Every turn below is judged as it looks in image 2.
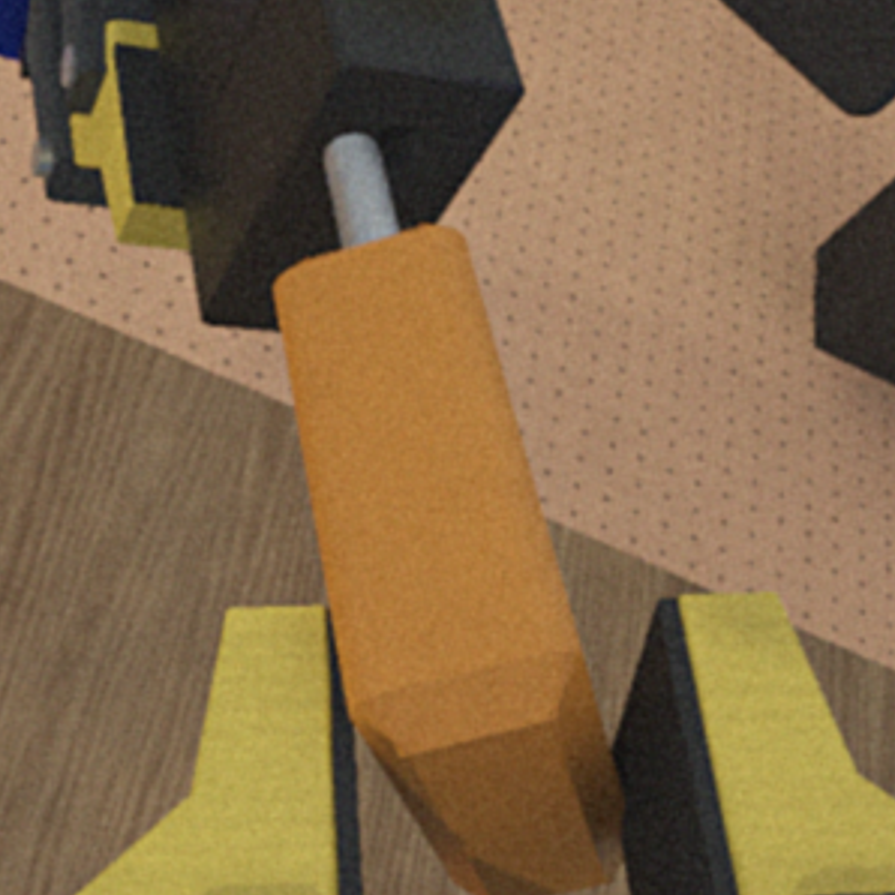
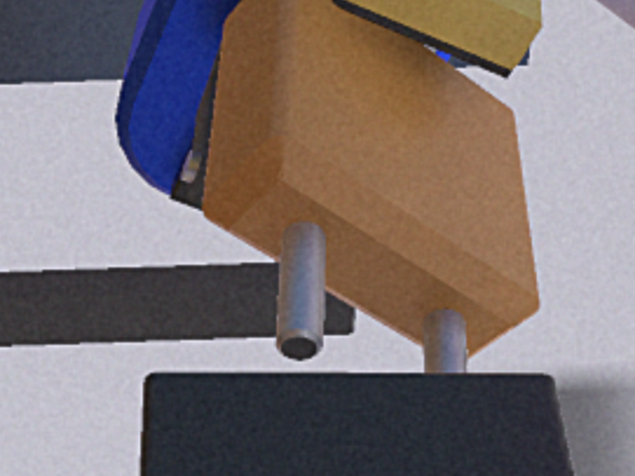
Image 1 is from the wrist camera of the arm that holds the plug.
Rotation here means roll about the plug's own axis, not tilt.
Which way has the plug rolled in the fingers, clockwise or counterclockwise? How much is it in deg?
14° clockwise
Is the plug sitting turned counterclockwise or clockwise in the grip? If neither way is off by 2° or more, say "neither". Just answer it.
Clockwise
